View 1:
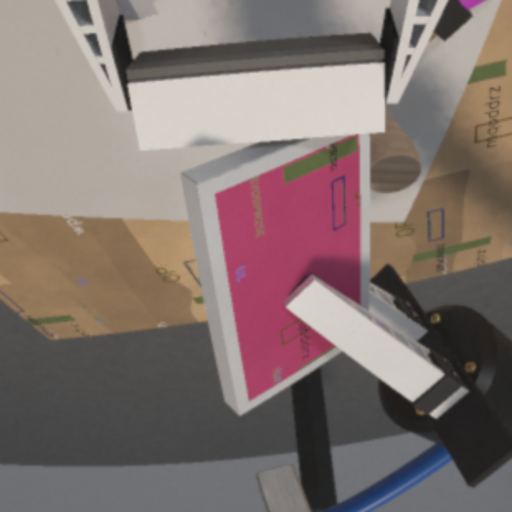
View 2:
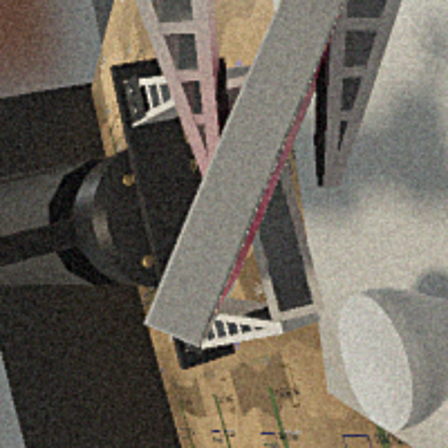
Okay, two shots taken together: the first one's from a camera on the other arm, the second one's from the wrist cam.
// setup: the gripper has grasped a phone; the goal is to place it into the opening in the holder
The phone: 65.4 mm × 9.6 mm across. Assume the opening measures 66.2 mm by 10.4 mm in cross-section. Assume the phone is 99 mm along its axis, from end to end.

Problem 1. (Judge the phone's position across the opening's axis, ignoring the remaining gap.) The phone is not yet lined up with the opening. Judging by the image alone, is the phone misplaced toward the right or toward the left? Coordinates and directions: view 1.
Toward the right
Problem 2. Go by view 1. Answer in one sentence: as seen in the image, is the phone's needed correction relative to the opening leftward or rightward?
Its needed correction is leftward.
